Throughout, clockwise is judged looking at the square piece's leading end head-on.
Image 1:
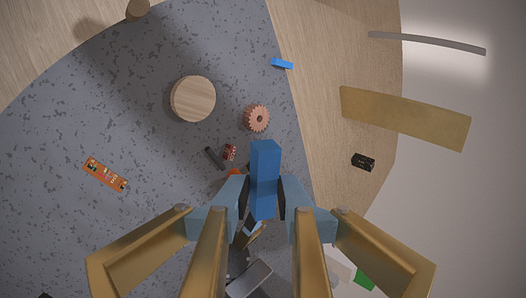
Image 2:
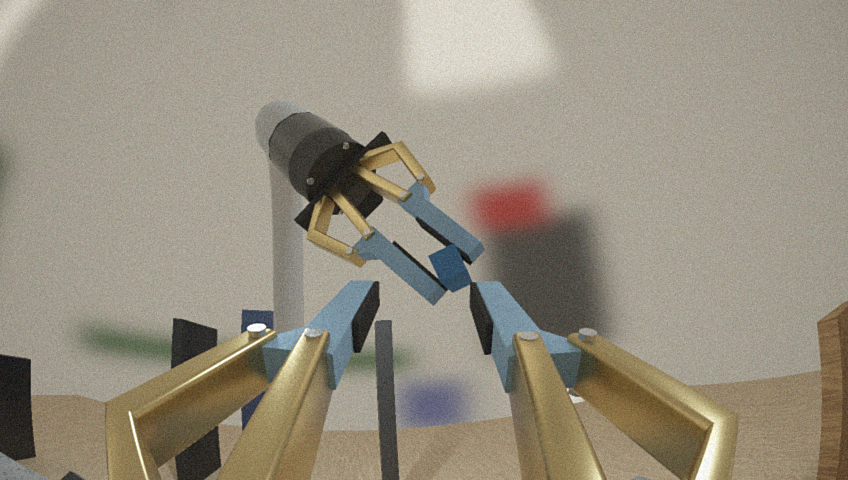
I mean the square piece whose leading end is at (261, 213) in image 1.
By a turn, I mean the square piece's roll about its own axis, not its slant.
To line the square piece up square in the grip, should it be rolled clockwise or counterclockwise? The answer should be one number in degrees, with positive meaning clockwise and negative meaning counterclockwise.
-22.5
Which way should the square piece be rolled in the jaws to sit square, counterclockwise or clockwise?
counterclockwise
